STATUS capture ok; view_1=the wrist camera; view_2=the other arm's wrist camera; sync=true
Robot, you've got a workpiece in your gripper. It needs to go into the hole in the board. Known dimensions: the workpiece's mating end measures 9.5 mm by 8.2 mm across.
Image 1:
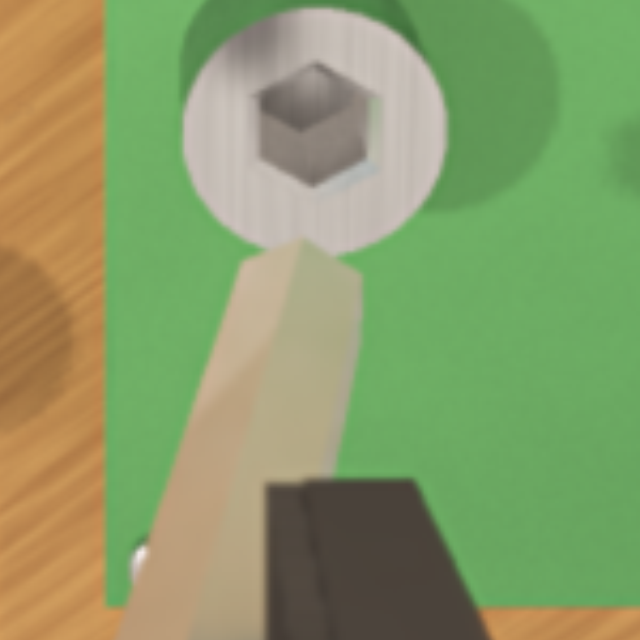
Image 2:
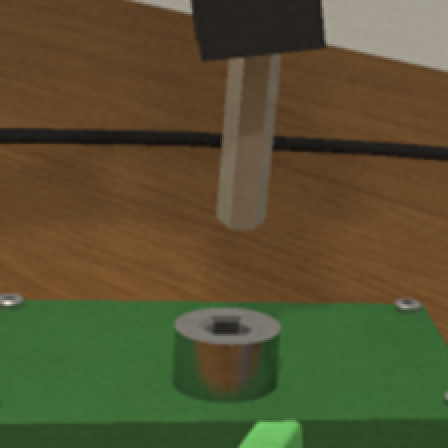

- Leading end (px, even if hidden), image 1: [302, 296]
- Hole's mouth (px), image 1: [314, 134]
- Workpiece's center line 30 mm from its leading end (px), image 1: [225, 585]
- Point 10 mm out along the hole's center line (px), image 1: [327, 191]
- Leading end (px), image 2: [240, 220]
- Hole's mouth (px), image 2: [228, 325]
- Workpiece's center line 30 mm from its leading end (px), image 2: [253, 81]
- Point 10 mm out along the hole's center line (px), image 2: [230, 278]
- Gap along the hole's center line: 23.0 mm
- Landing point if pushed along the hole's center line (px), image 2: [234, 330]
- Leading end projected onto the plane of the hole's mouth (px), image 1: [276, 147]
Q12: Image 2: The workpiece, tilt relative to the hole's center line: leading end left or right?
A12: Left
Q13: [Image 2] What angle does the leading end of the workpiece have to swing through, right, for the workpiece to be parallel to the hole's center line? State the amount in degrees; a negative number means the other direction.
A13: 2
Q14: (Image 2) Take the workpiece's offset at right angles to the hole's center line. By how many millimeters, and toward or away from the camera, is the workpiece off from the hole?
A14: 2.9 mm toward the camera.
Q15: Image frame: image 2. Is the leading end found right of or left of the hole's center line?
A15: Right
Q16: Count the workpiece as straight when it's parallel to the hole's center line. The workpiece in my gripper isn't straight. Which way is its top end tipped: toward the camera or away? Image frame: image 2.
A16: Toward the camera.
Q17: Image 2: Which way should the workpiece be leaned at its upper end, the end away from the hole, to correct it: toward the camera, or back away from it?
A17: Back away from it
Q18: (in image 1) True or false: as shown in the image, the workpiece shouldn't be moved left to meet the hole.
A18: True
